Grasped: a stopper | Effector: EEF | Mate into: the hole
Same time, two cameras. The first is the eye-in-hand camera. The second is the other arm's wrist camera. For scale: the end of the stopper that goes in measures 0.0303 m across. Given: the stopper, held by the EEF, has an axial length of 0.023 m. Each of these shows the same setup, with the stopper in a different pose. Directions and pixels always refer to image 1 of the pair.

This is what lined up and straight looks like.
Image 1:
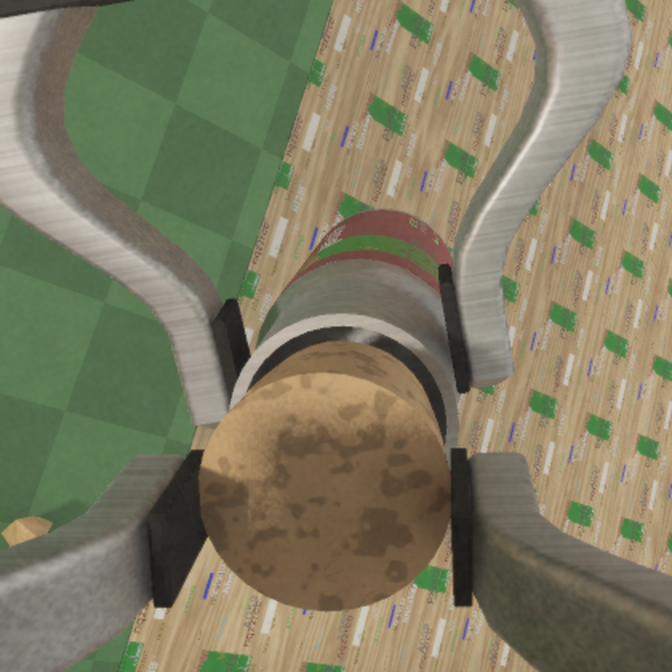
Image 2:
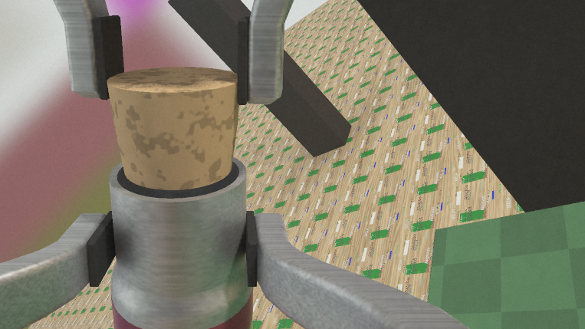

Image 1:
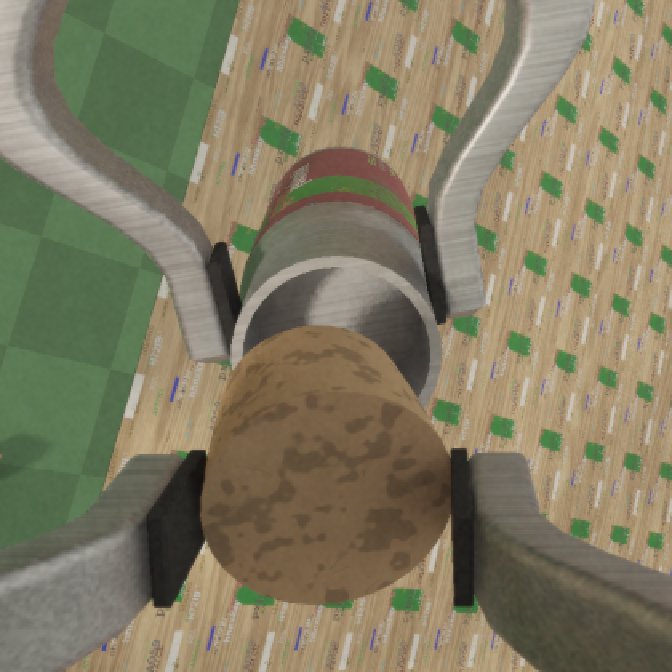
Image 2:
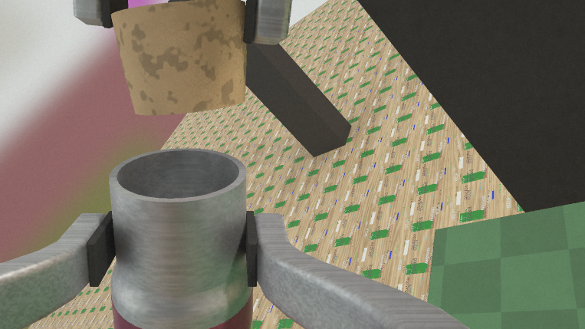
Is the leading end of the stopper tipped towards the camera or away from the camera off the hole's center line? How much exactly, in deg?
6° towards
